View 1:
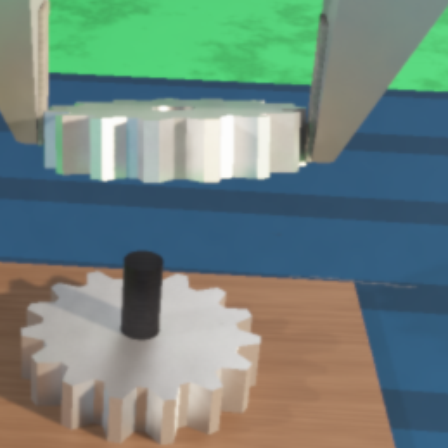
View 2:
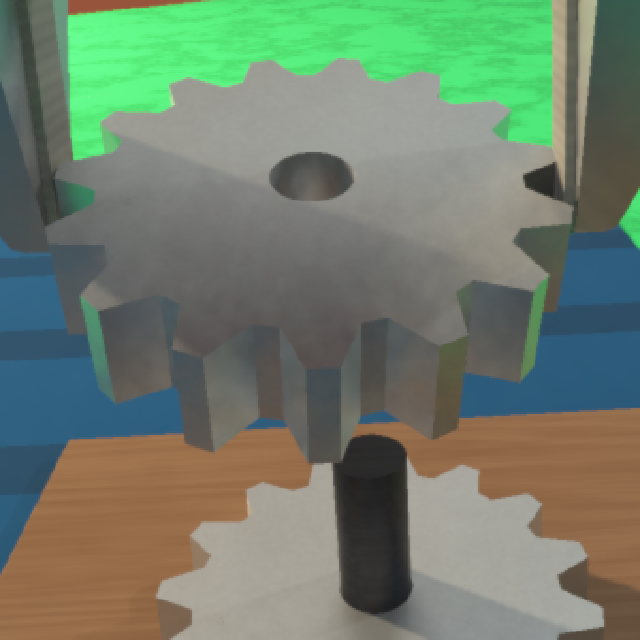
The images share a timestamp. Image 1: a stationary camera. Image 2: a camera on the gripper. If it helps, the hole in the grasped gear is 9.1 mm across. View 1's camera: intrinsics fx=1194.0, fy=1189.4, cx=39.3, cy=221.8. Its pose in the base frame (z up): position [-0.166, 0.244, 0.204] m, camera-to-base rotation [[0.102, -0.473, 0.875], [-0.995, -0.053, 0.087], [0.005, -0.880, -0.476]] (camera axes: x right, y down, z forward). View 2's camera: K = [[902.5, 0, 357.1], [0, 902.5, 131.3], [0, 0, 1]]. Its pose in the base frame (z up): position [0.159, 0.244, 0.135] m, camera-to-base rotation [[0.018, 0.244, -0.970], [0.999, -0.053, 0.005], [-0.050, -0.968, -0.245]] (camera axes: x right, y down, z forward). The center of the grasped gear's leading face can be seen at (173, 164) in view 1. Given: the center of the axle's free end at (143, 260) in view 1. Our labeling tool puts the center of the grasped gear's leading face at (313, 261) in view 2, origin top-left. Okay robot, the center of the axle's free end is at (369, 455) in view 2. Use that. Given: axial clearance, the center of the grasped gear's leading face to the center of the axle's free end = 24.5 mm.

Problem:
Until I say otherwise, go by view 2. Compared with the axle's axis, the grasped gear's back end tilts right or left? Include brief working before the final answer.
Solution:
Bottom at (313, 261)
10 mm back along its center line: (312, 189)
If it were straight, that would be at (308, 176)
The difference has a component of 4.0 px right
At about 9.21 px/mm, that's 4.0 / 9.21 = 0.4 mm
Its back end leans asin(0.4 / 10) = 2° that way, so its bottom points left
Answer: right
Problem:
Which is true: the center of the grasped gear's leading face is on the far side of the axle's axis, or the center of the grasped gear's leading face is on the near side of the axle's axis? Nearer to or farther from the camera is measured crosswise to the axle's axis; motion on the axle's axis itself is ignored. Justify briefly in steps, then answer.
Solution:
View 2: bottom at (313, 261), axle at (369, 455)
View 1: bottom at (173, 164), axle at (143, 260)
Let g be the gap along the axis, d the offset away from view 2's camera, and s the offset to the right in view 2
s ≈ -5.1 mm
In view 2 it looks 20.9 mm out along the axis: 0.83 g + 0.56 d + 0.01 s = 20.9
In view 1 it looks 20.7 mm out along the axis: 0.87 g - 0.5 d - 0.01 s = 20.7
Solving: g = 24.4 mm, d = 1.2 mm
Answer: far side
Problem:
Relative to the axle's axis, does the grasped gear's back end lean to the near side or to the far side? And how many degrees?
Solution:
near side, 18°
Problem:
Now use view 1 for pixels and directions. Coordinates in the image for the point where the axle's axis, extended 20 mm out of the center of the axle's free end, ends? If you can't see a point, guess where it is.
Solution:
(148, 180)
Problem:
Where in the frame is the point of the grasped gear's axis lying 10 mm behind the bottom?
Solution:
(173, 116)
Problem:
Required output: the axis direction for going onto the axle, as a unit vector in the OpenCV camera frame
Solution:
[-0.01, 0.88, 0.48]
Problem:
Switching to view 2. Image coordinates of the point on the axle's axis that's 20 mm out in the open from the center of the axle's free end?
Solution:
(360, 300)
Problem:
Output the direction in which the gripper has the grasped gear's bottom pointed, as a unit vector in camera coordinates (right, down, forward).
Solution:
[-0.01, 0.85, 0.53]
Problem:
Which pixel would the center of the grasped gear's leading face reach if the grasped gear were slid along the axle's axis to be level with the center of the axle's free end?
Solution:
(326, 452)
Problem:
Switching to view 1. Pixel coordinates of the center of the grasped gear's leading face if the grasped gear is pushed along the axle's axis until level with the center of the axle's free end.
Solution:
(166, 264)
